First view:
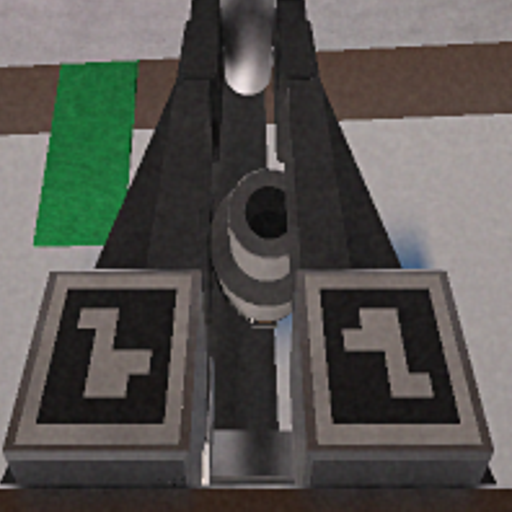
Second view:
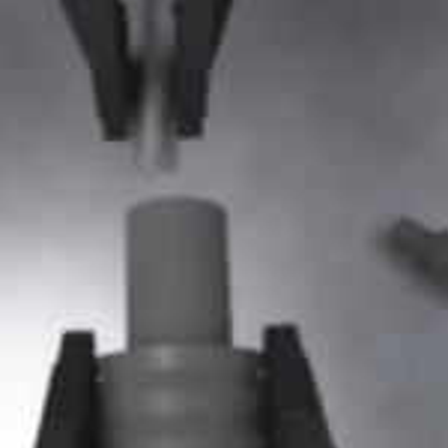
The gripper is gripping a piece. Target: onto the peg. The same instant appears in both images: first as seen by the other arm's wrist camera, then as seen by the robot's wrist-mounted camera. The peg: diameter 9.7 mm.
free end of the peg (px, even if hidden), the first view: (248, 75)
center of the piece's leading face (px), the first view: (269, 211)
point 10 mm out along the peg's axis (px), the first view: (248, 95)
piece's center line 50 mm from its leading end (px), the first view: (264, 260)
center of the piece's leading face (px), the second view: (176, 213)
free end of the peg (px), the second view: (154, 173)
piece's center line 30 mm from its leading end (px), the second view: (181, 397)
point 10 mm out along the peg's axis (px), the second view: (155, 220)
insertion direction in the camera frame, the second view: [-0.03, -0.94, 0.35]
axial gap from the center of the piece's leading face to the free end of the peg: 16.3 mm
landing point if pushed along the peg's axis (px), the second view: (174, 126)
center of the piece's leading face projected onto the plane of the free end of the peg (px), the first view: (271, 189)
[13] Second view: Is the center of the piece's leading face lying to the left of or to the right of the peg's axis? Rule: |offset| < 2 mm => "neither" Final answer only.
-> right
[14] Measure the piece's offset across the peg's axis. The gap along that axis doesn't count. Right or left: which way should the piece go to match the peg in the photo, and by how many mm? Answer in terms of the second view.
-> Left, 4.0 mm
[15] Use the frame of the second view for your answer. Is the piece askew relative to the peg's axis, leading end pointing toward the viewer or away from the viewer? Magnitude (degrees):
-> 0°
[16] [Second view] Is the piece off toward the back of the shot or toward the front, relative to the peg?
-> Toward the front
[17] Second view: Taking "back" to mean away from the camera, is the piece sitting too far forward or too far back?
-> too far forward
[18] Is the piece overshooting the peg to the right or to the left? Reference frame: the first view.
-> right
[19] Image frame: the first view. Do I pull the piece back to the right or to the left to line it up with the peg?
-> left
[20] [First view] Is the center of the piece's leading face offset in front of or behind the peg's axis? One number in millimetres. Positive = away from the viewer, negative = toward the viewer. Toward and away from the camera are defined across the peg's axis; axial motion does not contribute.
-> -21.9
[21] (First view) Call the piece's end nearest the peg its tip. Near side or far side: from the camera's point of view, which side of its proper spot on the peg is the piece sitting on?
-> Near side
